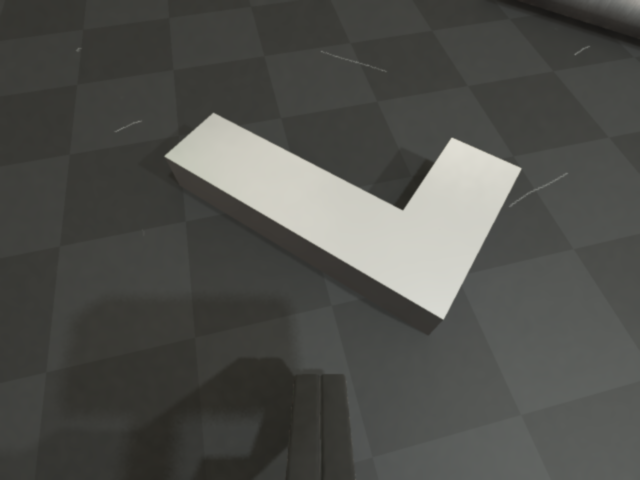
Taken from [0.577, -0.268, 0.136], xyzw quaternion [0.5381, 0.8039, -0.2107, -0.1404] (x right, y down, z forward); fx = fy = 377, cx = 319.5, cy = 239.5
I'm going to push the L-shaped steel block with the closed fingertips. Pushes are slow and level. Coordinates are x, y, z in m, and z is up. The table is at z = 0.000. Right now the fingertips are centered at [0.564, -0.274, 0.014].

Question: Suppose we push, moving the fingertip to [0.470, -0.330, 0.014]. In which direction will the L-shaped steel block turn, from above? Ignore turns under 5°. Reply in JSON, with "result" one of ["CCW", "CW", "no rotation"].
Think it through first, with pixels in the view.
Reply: The push goes from [320, 399] to [284, 133].
In the view, it goes mostly up.
The center of mass is at [349, 210]. Projected to the push's height, it's at [350, 204].
The push's line passes left of the center of mass.
Pushing up, left of the center of mass, turns it clockwise.
Answer: {"result": "CW"}

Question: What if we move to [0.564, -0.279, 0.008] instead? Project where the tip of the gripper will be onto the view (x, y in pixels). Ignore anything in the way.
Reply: [304, 394]

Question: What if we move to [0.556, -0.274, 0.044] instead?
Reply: [332, 351]
